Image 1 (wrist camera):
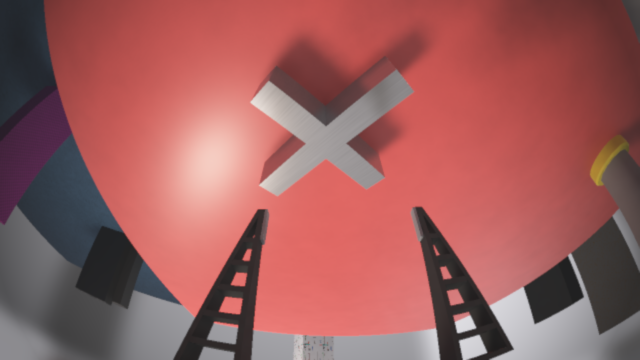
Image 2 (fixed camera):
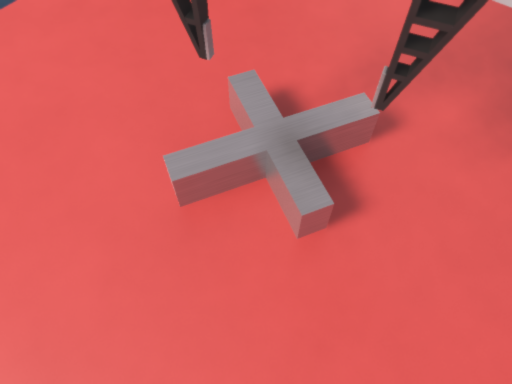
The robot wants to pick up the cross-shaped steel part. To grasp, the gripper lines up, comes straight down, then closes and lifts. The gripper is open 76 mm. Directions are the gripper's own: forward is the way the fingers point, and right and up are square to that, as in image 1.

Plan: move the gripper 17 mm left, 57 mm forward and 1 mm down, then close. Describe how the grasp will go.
It's held firmly, and lifts cleanly.

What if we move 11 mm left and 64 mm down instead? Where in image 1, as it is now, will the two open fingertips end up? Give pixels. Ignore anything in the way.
[270, 263] and [372, 263]

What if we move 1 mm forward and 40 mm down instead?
[279, 248] and [394, 245]
